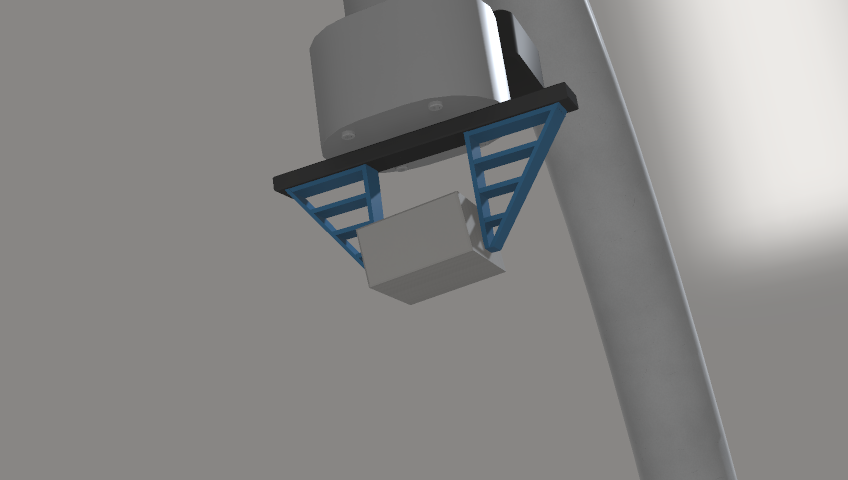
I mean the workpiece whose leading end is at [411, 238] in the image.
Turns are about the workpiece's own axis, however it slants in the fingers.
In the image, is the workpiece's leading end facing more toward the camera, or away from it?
Toward
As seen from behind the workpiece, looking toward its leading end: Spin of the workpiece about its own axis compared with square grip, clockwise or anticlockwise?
Clockwise
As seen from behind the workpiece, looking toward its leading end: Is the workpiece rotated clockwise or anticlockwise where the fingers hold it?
Clockwise
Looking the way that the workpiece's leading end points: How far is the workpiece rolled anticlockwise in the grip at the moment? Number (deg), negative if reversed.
-6
